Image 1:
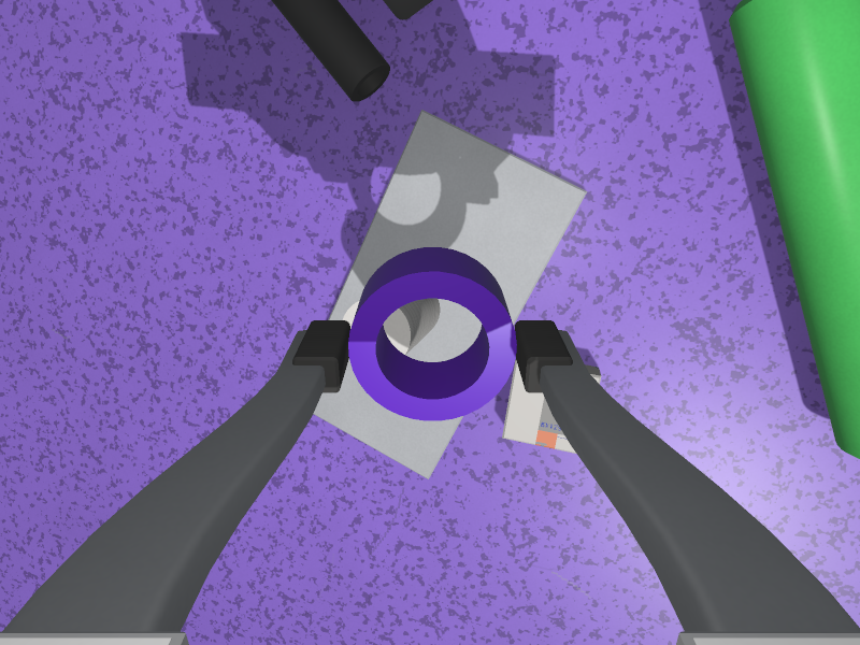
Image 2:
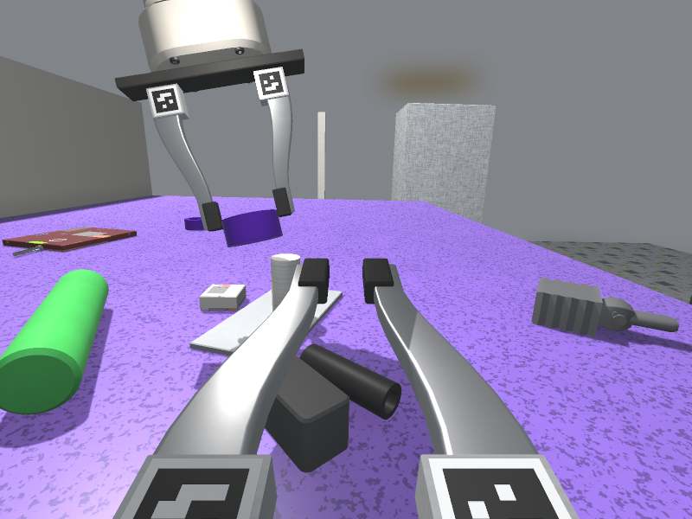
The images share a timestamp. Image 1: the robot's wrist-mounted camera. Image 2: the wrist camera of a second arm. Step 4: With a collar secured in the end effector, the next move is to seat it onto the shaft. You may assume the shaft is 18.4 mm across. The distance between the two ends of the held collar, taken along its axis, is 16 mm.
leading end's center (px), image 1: (432, 318)
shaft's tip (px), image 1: (375, 333)
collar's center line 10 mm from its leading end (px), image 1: (432, 338)
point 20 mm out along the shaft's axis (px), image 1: (346, 353)
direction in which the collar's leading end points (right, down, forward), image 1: [0.00, -0.42, 0.91]
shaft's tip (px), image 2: (285, 257)
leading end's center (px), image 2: (255, 241)
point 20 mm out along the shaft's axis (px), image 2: (284, 226)
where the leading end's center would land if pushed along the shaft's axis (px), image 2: (256, 260)
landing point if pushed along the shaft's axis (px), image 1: (442, 309)
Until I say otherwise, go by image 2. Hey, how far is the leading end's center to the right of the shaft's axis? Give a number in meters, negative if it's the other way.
-0.0176
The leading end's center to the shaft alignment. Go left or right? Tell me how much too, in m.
0.0176 m right
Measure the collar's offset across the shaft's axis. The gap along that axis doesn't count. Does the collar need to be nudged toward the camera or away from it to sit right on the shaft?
Away from it
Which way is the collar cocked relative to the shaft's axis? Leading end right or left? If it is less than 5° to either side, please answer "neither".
right
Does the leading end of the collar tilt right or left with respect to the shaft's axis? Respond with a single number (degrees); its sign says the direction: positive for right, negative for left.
11
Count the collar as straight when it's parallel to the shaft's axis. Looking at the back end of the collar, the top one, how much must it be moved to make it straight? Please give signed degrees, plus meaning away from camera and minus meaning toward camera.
-14°
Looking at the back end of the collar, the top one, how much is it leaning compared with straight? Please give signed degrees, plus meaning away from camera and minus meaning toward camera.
+14°
